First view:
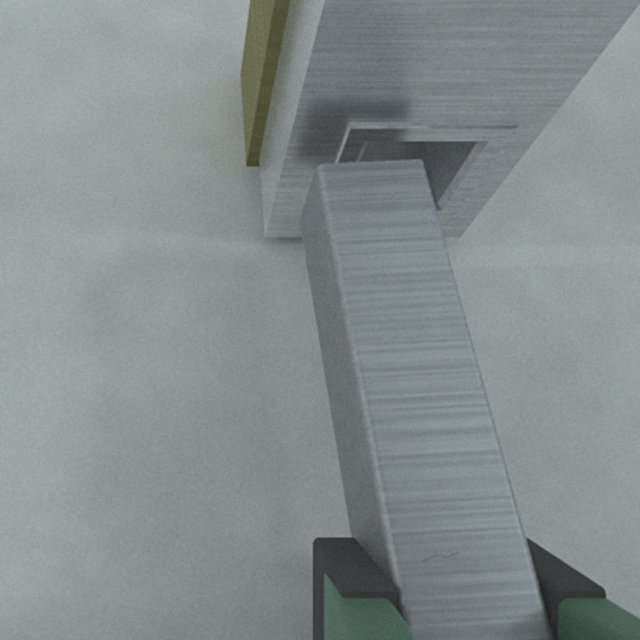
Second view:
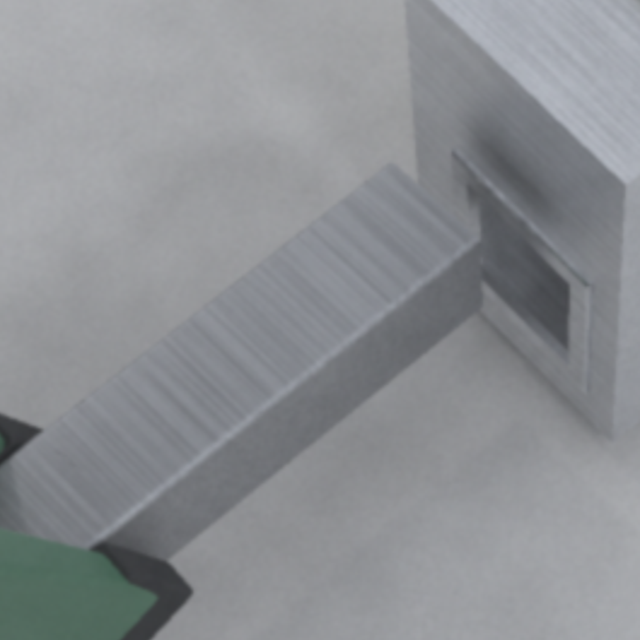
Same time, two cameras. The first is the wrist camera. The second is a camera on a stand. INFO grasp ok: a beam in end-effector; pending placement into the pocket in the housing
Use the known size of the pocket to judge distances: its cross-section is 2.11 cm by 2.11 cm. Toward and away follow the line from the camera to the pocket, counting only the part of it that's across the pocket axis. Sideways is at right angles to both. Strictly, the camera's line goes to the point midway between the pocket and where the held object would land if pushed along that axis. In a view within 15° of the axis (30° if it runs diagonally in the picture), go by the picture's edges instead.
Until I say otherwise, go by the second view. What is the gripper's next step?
Swing the beam's back end 3° toward the top of the picture, pivoting on its tip. Move the beam 12 mm toward the bottom of the picture and 2 mm toward the viewer. Then push it straight in.
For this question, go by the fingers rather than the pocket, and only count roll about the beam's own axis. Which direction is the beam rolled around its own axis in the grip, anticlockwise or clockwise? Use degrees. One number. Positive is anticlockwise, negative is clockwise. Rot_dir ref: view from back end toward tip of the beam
0
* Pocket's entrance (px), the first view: [406, 178]
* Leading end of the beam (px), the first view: [357, 193]
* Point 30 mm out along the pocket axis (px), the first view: [431, 310]
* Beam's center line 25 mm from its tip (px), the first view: [382, 308]
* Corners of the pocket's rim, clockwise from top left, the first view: [369, 145], [479, 145], [438, 207], [342, 207]
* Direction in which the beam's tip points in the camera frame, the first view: [-0.05, -0.90, 0.43]
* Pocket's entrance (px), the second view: [518, 276]
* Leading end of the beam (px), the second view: [436, 235]
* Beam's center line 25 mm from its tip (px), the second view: [313, 333]
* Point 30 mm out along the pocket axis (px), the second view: [365, 387]
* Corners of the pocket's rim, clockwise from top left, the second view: [472, 193], [564, 283], [563, 356], [475, 269]
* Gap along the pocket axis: 6 mm
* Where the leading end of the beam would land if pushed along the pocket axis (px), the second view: [468, 213]
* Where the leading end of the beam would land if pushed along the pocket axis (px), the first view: [353, 167]
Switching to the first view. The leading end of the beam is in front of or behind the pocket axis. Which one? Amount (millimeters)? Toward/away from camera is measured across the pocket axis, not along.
8 mm in front
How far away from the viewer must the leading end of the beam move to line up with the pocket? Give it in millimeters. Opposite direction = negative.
8
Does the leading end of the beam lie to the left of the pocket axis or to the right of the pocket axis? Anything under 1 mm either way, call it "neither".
Left
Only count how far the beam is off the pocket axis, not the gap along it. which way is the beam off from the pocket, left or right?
left
